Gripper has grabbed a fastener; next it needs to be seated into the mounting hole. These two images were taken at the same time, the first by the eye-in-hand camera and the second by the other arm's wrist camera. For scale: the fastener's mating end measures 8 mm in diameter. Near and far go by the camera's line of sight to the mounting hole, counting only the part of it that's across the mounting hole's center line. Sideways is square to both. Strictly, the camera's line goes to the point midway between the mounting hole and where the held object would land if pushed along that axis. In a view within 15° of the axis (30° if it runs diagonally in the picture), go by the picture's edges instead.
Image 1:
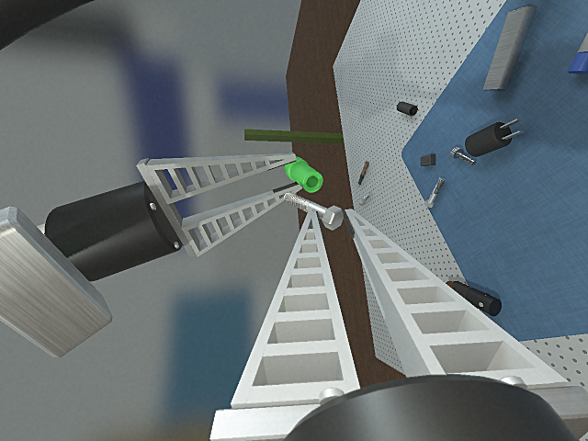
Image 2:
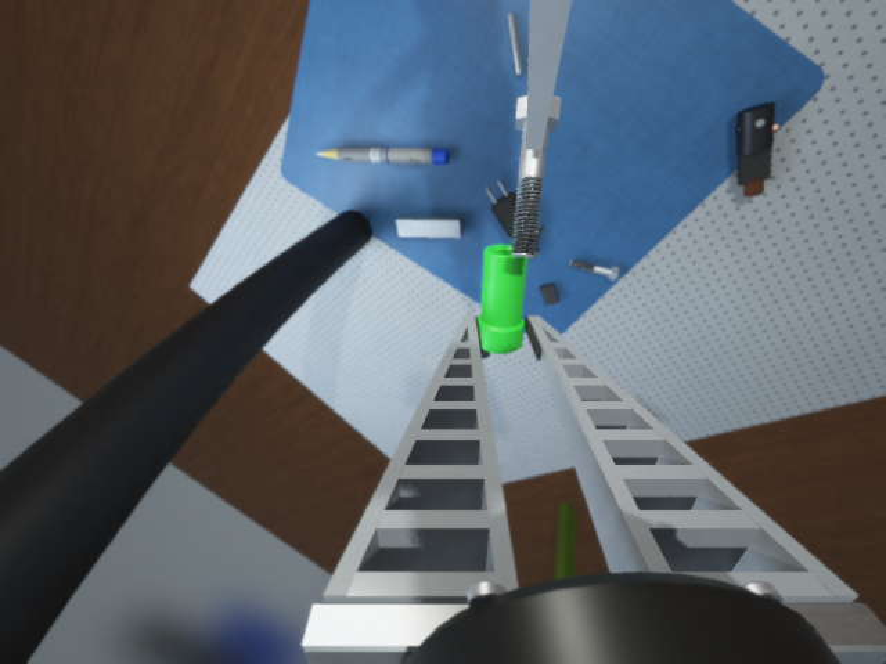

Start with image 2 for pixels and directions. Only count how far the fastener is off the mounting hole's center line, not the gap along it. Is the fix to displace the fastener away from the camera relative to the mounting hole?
Yes

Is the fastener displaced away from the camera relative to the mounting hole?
No

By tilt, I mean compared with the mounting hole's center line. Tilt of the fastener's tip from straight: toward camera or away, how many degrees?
Toward, 22°

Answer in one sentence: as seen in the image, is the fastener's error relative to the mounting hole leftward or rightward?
Its error is rightward.

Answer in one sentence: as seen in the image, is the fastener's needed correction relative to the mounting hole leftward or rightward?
Its needed correction is leftward.
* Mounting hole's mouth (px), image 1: x=313, y=182
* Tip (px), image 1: x=287, y=196
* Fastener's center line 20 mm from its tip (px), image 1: x=306, y=205
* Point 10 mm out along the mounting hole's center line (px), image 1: x=319, y=187
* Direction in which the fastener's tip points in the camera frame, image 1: [-0.68, -0.35, 0.65]
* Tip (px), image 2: x=522, y=256
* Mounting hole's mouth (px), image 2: x=506, y=250
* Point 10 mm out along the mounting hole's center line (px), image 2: x=508, y=223
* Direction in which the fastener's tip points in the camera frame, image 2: [-0.08, 0.99, 0.10]
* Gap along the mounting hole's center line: 0.0046 m
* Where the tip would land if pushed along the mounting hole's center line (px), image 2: x=521, y=270
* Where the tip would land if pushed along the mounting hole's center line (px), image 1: x=285, y=194
